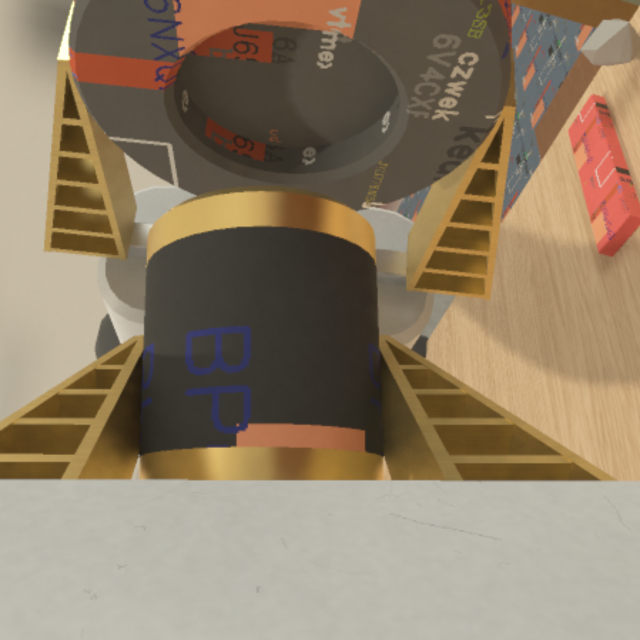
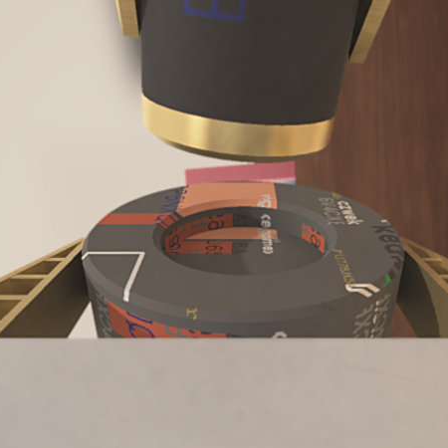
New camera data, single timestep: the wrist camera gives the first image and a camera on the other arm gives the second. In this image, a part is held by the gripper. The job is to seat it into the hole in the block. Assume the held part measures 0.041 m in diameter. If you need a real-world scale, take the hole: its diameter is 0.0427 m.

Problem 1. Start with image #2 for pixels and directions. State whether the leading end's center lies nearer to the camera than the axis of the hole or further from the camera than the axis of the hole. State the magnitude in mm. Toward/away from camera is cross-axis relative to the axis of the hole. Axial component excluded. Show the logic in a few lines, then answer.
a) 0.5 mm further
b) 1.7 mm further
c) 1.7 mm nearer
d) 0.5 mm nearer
Image #2: leading end at (236, 134), hole at (244, 230)
Image #1: leading end at (260, 235), hole at (284, 117)
Let g be the gap along the axis, d the offset away from image #2's camera, and s the offset to the right in image #2
s ≈ -1.9 mm
In image #2 it looks 21.3 mm out along the axis: 0.91 g + 0.41 d = 21.3
In image #1 it looks 20.4 mm out along the axis: 0.8 g - 0.6 d = 20.4
Solving: g = 24.2 mm, d = -1.7 mm
Final answer: c

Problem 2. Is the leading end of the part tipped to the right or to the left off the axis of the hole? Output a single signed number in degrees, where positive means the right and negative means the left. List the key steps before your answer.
Leading end at (236, 134)
20 mm back along its center line: (246, 34)
If it were straight, that would be at (235, 33)
The difference has a component of 10.6 px to the right
At about 4.99 px/mm, that's 10.6 / 4.99 = 2.1 mm
Its rear end leans asin(2.1 / 20) = 6° that way, so its leading end points to the left
Final answer: -6

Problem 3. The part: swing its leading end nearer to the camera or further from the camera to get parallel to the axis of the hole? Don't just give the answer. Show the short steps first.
If it were straight, the part would be seen about 78° from end-on
It's seen about 75° from end-on
Its rear end leans 78 - 75 = 3° nearer to the camera, so its leading end points further from the camera
Final answer: nearer
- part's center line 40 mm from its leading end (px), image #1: (260, 454)
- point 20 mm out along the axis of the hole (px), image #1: (274, 211)
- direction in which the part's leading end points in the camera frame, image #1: [0.00, -0.98, 0.19]
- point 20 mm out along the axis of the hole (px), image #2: (245, 150)
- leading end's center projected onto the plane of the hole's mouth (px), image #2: (237, 233)
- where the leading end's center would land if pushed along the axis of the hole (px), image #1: (274, 122)
